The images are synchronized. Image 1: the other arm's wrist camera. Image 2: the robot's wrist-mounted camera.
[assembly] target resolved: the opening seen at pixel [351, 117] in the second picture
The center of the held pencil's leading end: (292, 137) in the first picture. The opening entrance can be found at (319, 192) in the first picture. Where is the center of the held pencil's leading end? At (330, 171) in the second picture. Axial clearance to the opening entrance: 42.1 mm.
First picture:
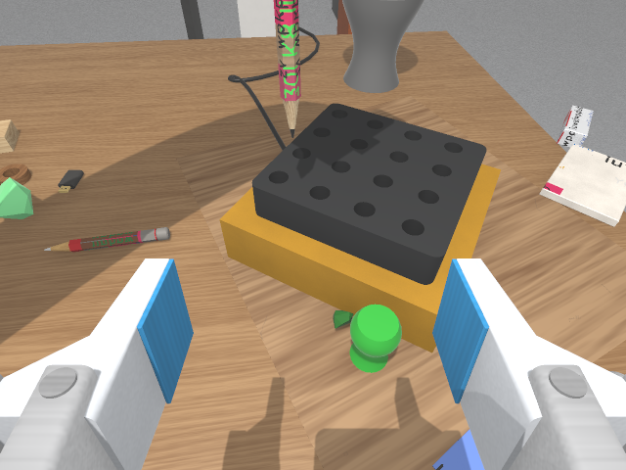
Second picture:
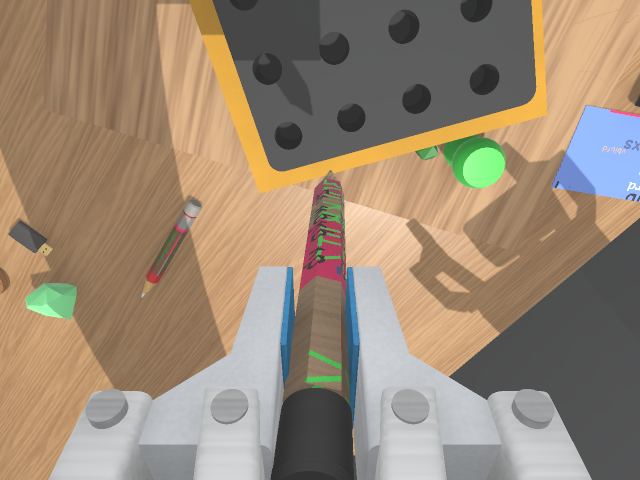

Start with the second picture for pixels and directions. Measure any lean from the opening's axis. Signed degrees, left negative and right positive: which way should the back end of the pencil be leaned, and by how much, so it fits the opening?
+2°
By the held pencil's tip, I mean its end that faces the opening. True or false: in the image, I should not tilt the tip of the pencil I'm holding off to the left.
False
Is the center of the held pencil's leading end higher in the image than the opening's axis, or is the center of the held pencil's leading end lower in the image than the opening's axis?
Lower
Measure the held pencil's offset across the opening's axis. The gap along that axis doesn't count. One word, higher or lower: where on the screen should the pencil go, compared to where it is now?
higher
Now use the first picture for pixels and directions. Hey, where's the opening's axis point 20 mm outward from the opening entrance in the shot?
(321, 167)
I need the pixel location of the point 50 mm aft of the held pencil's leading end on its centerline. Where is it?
(288, 43)
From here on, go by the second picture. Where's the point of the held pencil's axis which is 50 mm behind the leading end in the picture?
(327, 222)
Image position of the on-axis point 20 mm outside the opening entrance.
(354, 126)
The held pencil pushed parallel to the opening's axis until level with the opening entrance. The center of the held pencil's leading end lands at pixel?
(328, 145)
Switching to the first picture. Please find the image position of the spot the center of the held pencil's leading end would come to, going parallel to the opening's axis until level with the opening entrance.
(294, 194)
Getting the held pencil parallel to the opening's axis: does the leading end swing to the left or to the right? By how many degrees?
Left, 2°
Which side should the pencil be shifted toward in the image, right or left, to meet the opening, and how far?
Right, 17 mm
